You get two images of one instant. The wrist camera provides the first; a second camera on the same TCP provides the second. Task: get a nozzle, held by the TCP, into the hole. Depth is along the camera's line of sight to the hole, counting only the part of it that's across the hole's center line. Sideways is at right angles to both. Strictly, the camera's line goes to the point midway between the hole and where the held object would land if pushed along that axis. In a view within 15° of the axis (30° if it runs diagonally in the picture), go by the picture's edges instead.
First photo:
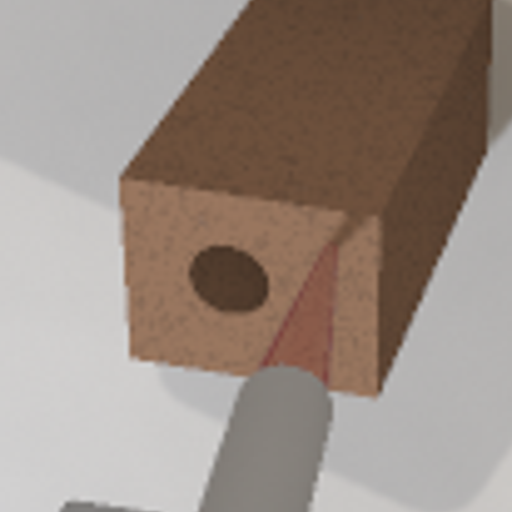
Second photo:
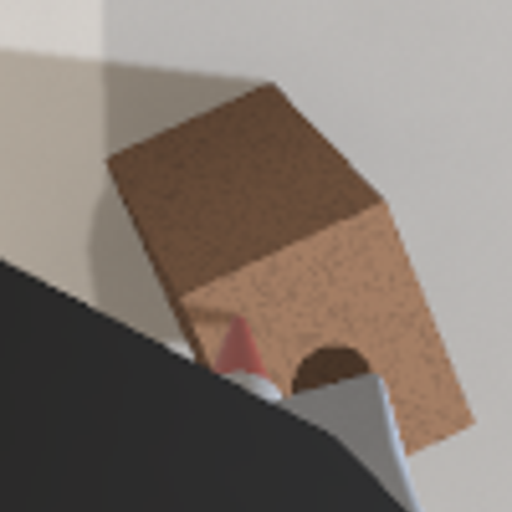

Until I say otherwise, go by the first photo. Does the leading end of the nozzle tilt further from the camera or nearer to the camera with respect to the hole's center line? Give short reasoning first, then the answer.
Leading end at (331, 248)
30 mm back along its center line: (284, 407)
If it were straight, that would be at (224, 450)
The difference has a component of 58.8 px nearer to the camera
At about 9.02 px/mm, that's 58.8 / 9.02 = 6.5 mm
Its tail end leans asin(6.5 / 30) = 13° that way, so its leading end points further from the camera
Answer: Further
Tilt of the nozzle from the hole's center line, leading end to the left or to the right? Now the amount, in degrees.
Left, 5 deg
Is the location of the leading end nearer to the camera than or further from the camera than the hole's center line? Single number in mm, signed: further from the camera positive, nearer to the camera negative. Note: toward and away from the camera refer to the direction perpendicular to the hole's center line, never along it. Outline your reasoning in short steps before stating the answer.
The first photo: leading end at (331, 248), hole at (229, 280)
The second photo: leading end at (238, 320), hole at (332, 384)
Let g be the gap along the axis, d the offset away from the first photo's camera, and s the offset to the right in the first photo
s ≈ 7.1 mm
In the first photo it looks -7.4 mm out along the axis: 0.65 g + 0.76 d - 0.02 s = -7.4
In the second photo it looks -4.0 mm across the axis (right is positive): 0.82 d + 0.57 s = -4.0
Solving: g = 0.3 mm, d = -9.8 mm
Answer: -9.8
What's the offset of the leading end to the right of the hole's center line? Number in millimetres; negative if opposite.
7.1
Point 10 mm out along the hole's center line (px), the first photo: (193, 341)
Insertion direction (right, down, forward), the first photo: [0.15, -0.45, 0.88]
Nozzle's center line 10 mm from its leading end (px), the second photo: (238, 350)
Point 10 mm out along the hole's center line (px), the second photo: (359, 424)
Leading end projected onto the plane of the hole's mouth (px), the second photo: (238, 319)
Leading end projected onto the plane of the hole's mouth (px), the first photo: (332, 246)
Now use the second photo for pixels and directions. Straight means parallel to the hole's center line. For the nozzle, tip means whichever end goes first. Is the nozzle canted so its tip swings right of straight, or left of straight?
Right
